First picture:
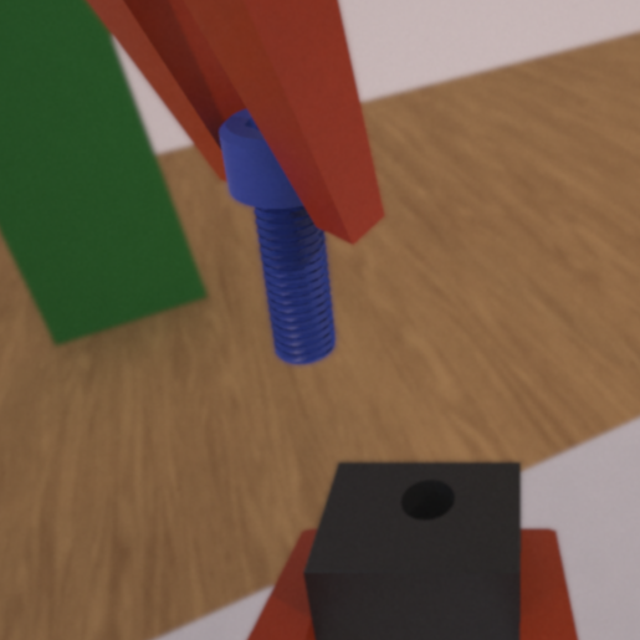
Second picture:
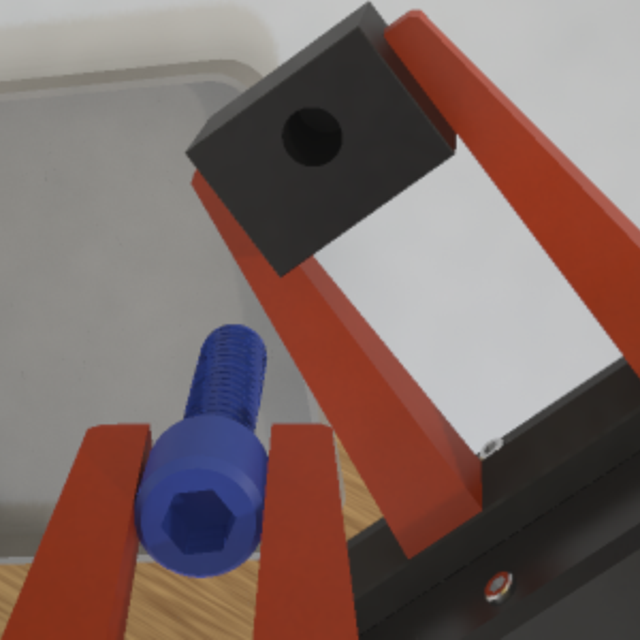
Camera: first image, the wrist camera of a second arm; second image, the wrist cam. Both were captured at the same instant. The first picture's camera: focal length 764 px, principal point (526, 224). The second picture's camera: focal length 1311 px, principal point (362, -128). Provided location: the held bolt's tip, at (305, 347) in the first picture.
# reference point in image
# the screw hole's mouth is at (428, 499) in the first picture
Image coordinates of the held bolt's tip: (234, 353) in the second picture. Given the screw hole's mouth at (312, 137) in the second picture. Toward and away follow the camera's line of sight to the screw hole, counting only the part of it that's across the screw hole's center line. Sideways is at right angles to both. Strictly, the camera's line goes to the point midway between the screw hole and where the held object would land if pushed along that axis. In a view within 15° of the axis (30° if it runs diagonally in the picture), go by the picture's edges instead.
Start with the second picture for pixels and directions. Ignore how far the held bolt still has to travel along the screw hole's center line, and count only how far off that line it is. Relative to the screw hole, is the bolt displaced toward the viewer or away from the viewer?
Away from the viewer
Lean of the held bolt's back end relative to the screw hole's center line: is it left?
no
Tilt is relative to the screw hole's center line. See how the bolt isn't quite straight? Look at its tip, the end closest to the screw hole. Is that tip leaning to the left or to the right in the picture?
Left
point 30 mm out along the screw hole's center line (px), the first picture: (416, 345)
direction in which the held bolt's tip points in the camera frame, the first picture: [-0.04, 0.87, 0.49]
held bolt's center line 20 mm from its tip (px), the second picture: (213, 450)
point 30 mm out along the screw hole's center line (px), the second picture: (281, 210)
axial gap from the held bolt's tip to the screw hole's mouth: 36.2 mm
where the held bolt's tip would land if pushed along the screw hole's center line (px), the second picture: (280, 239)
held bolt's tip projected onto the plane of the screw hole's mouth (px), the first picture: (335, 545)
